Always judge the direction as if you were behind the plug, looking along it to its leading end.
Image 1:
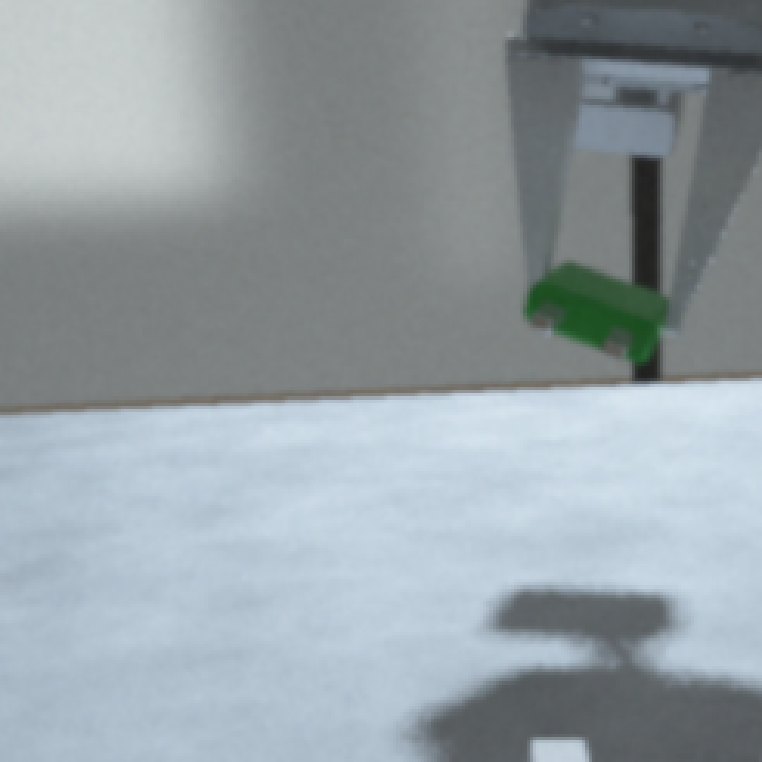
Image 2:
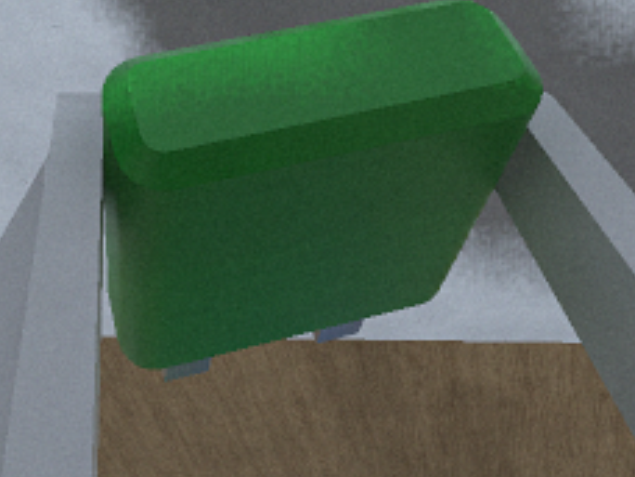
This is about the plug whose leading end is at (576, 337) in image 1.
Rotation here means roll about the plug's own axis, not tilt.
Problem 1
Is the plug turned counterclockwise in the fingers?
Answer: Yes
